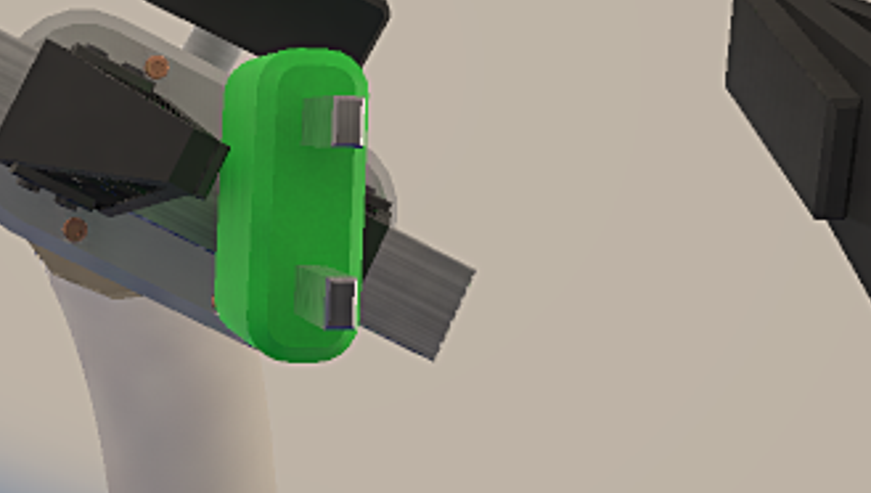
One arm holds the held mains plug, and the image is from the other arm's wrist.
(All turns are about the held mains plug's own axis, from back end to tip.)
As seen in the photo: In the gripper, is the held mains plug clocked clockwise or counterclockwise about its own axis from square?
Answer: counterclockwise
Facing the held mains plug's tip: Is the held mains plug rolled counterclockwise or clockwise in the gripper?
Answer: counterclockwise
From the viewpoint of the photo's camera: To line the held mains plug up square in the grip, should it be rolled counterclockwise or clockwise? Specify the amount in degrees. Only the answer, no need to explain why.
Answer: clockwise, 24°
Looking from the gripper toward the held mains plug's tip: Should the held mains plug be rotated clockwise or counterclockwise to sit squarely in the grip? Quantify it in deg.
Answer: counterclockwise, 24°
